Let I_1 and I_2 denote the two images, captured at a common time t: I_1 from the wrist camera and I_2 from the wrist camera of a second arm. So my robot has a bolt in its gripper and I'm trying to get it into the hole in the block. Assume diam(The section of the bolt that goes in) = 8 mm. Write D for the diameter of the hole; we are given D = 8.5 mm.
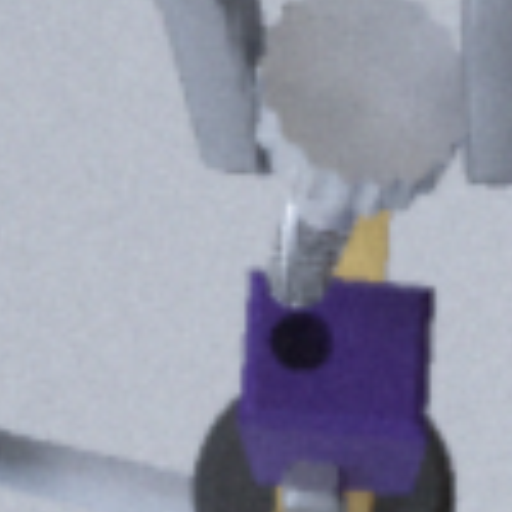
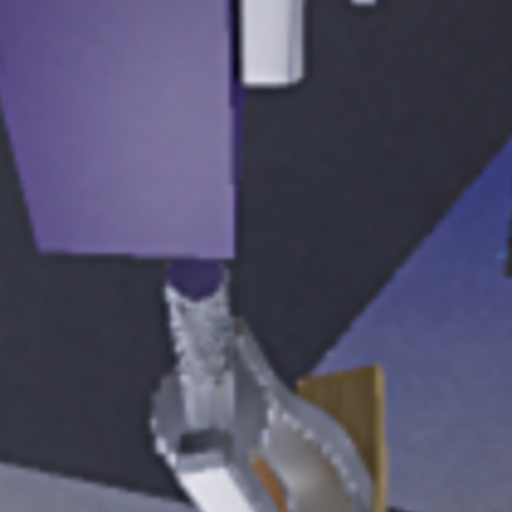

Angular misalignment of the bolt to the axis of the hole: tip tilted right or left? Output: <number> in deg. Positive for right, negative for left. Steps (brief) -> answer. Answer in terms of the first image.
Tip at [297, 278]
50 mm back along its center line: [365, 91]
If it were straight, that would be at [278, 75]
The difference has a component of 85.4 px right
At about 11.34 px/mm, that's 85.4 / 11.34 = 7.5 mm
Its back end leans asin(7.5 / 50) = 9° that way, so its tip points left
=> -9
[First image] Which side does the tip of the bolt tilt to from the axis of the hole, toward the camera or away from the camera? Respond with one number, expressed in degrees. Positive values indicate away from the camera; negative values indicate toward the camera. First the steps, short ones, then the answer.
Tip at [297, 278]
50 mm back along its center line: [365, 91]
If it were straight, that would be at [278, 75]
The difference has a component of 15.3 px toward the camera
At about 10.77 px/mm, that's 15.3 / 10.77 = 1.4 mm
Its back end leans asin(1.4 / 50) = 2° that way, so its tip points away from the camera
=> 2
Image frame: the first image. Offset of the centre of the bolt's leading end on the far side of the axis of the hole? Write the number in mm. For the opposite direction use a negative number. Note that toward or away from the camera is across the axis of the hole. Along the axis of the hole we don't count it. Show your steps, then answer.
The first image: tip at [297, 278], hole at [301, 341]
The second image: tip at [195, 275], hole at [151, 212]
Let g be the gap along the axis, d the offset away from the first image's camera, and s the offset to the right in the first image
s ≈ 0.2 mm
In the first image it looks 7.8 mm out along the axis: 0.3 g + 0.95 d = 7.8
In the second image it looks 8.1 mm out along the axis: 0.64 g + 0.25 d - 0.72 s = 8.1
Solving: g = 11.0 mm, d = 4.7 mm
=> 4.7
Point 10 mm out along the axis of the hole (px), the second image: [157, 265]
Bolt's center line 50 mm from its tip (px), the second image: [212, 422]
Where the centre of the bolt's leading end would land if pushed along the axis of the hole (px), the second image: [191, 218]
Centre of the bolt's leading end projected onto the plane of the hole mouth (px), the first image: [300, 307]
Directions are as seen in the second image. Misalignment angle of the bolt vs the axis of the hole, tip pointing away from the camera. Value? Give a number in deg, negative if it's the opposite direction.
-9
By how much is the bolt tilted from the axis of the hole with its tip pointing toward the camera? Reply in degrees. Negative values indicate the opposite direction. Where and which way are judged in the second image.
9
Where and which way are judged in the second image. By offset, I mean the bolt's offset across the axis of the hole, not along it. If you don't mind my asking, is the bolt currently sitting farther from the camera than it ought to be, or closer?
closer
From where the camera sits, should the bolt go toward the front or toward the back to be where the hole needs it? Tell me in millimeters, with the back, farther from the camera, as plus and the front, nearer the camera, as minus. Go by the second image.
+1.3 mm
